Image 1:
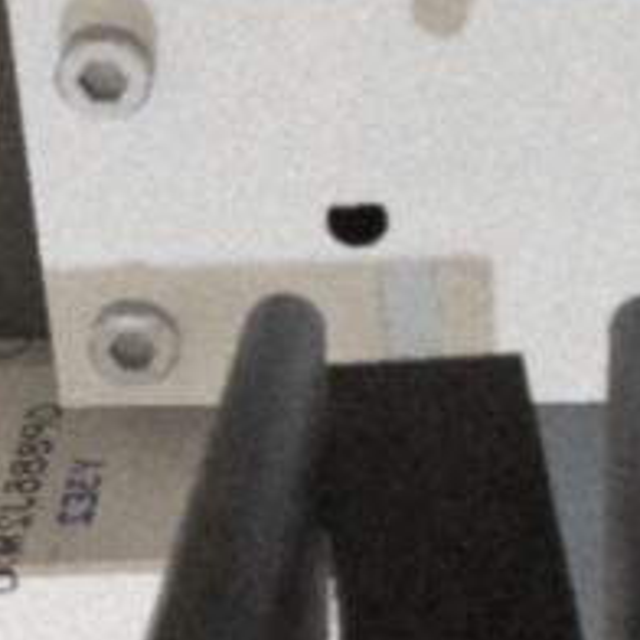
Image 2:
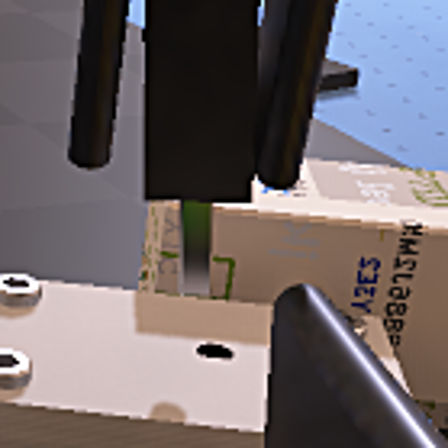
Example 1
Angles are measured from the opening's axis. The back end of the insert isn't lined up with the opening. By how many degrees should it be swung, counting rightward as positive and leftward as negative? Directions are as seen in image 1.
-6°
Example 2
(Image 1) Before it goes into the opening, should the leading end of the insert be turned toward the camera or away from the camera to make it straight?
away
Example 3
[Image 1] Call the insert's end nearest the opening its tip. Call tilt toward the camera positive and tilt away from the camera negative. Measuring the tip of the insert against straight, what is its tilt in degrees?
+3°
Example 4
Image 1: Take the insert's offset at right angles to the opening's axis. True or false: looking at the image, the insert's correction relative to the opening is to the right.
False
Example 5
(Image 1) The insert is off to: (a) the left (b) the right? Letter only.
b
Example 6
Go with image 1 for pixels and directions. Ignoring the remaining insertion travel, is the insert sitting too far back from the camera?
No.
